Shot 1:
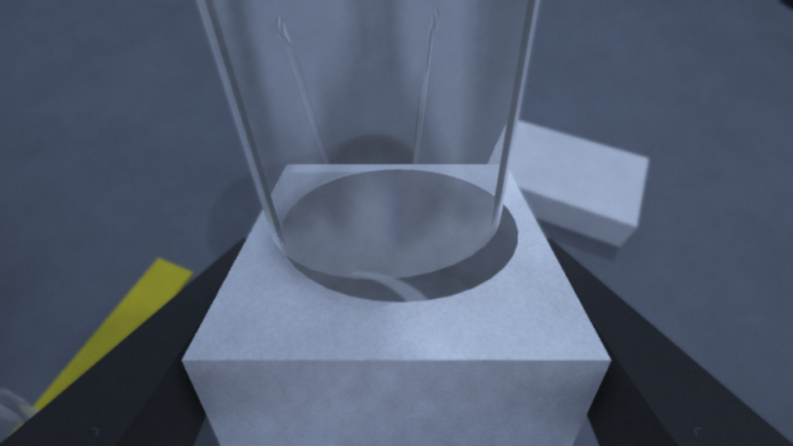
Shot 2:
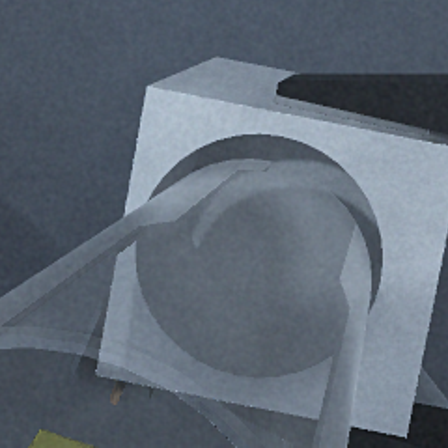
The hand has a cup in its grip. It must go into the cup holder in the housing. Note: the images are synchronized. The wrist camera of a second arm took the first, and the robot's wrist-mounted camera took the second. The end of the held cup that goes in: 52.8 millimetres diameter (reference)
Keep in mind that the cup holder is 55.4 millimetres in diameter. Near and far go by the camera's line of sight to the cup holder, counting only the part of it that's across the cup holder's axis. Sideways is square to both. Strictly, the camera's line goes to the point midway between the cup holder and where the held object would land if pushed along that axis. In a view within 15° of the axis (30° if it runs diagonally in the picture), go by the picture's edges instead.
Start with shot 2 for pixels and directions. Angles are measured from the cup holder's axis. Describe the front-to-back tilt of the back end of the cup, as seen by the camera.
Leaning away from the camera
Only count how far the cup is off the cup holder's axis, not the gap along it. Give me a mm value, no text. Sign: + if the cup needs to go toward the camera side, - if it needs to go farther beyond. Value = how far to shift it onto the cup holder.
3.2
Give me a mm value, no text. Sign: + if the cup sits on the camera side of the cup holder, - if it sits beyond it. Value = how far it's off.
-3.2
